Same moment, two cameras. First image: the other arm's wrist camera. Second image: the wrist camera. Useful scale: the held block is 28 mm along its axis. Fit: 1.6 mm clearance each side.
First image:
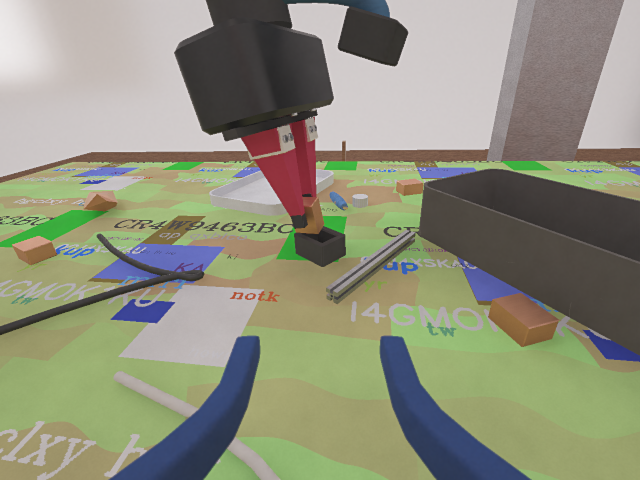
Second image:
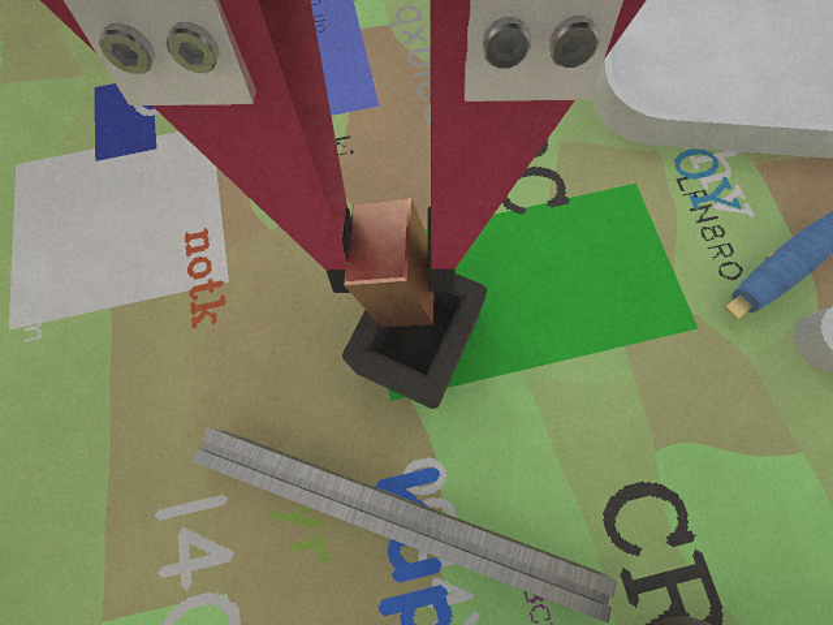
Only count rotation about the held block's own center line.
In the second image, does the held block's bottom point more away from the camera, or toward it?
Away
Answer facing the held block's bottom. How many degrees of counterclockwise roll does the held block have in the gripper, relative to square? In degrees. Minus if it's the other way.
2
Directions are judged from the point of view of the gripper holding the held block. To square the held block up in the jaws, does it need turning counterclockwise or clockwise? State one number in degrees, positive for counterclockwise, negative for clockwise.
2
